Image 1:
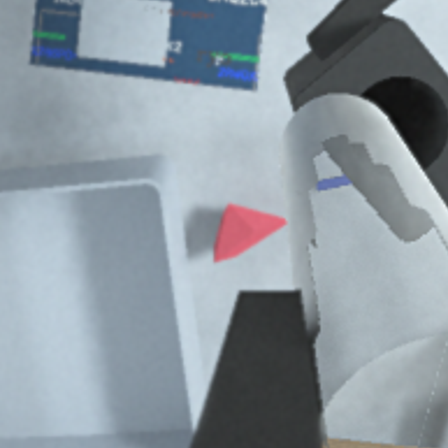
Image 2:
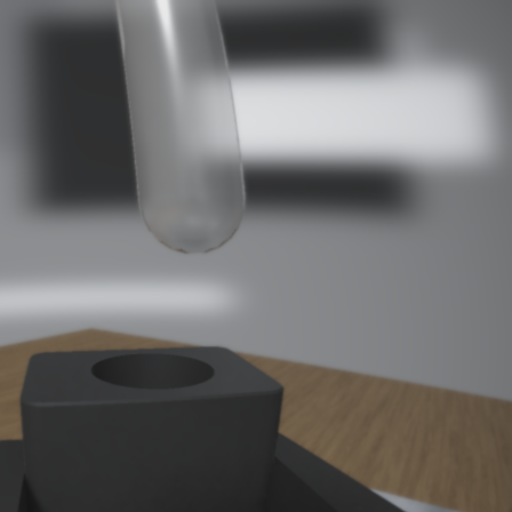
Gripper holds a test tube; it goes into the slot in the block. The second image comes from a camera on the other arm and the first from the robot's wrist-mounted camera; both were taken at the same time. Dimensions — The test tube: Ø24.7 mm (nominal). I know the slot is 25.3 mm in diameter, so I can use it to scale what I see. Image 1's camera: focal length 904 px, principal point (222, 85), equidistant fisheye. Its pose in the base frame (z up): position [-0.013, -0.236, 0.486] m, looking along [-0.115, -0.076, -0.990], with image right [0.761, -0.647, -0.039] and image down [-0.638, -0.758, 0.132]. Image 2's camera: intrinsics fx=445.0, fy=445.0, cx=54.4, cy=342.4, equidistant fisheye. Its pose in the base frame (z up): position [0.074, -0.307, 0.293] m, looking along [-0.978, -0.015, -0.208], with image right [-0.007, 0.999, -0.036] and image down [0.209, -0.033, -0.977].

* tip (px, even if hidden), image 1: (333, 139)
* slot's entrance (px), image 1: (399, 127)
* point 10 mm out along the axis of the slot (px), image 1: (406, 134)
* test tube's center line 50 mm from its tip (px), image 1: (359, 211)
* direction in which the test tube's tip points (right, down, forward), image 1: [0.03, -0.18, 0.98]
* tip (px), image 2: (195, 253)
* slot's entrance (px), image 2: (152, 368)
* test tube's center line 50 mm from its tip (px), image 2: (173, 50)
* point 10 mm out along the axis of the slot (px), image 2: (153, 320)
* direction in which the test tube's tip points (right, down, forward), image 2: [0.08, 0.98, 0.18]
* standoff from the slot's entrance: 23 mm
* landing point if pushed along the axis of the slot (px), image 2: (194, 351)
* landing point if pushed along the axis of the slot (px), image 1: (325, 122)

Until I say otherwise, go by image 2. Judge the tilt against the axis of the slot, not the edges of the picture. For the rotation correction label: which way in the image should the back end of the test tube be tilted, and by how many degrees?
Right, 3°

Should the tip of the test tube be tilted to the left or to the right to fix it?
The tip should be tilted to the left.

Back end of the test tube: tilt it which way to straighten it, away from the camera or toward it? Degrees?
Toward the camera, 2°

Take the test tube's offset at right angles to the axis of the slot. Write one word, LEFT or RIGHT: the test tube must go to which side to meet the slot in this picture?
LEFT

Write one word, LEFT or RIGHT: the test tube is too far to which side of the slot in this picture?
RIGHT

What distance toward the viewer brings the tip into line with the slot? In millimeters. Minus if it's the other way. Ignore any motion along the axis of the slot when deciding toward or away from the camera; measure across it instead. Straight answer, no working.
+16

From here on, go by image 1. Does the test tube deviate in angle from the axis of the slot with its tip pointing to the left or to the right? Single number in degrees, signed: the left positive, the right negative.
0

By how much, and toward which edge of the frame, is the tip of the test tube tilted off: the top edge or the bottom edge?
3° toward the top edge

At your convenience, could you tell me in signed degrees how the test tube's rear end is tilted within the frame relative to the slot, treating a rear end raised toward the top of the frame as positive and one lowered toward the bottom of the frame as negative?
-3°
